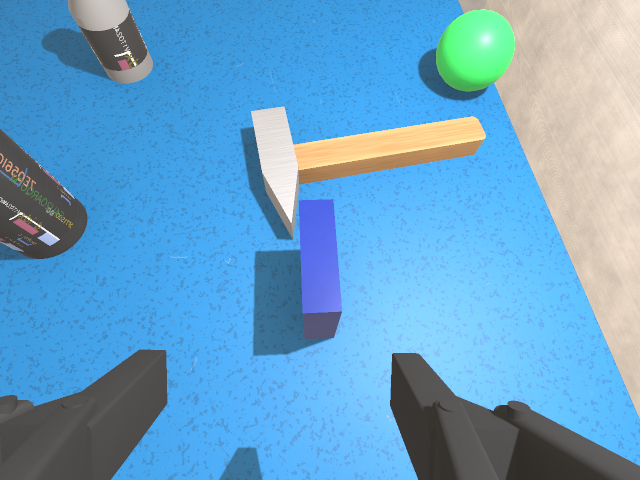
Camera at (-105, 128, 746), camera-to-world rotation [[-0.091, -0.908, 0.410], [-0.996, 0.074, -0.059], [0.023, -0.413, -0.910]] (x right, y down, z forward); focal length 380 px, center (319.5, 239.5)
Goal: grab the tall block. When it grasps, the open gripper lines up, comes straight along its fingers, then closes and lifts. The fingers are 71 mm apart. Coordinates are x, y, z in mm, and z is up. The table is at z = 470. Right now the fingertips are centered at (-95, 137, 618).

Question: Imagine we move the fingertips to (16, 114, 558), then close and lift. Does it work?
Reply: No.

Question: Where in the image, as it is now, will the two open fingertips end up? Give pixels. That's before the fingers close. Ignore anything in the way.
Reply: (255, 181) and (377, 184)

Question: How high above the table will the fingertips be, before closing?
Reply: 88 mm
